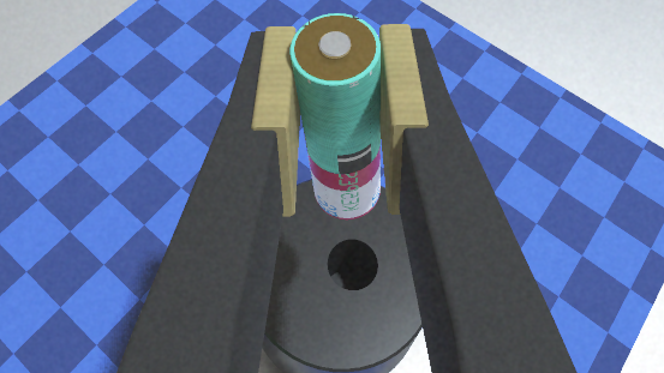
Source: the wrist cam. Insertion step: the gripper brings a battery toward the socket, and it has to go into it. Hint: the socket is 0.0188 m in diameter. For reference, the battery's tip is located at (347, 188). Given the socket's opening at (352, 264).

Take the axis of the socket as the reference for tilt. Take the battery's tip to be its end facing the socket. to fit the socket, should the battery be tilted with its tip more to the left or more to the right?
left
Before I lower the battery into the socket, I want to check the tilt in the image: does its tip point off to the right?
Yes
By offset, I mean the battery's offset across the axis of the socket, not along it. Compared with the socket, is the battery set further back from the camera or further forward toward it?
Further forward
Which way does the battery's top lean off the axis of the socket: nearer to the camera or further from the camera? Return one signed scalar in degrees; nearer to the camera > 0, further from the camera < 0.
-1
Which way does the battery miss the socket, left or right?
left
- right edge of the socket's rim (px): (377, 269)
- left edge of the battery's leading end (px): (315, 184)
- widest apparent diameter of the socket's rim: 52 px
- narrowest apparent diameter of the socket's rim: 50 px
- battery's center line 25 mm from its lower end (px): (343, 144)
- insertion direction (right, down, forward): [-0.03, 0.60, 0.80]
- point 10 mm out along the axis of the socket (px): (354, 255)
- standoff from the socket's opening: 74.9 mm
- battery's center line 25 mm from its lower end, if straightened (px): (353, 147)
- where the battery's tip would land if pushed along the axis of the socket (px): (335, 272)
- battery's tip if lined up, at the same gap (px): (369, 179)
